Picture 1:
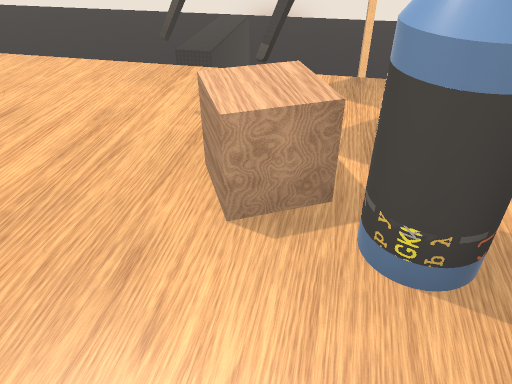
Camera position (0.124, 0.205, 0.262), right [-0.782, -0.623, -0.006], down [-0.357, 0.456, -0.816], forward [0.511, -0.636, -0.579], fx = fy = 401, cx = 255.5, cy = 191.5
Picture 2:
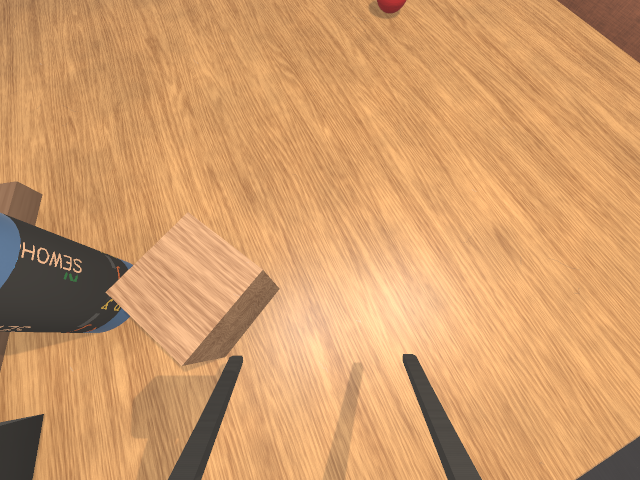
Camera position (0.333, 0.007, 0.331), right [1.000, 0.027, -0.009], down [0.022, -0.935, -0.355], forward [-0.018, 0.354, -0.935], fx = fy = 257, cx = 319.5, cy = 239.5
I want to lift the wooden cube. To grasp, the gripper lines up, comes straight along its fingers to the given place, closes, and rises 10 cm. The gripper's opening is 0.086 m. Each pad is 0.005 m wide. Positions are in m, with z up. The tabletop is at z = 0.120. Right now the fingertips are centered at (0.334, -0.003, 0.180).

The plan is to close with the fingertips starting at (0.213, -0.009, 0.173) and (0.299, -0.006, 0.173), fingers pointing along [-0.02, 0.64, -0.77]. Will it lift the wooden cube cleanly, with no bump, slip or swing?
No.
